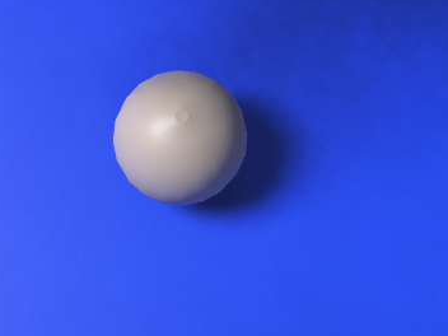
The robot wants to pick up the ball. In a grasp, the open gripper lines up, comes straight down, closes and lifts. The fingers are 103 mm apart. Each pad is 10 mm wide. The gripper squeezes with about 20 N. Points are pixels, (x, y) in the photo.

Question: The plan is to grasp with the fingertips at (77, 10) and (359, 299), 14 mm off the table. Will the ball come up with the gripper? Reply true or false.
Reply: true
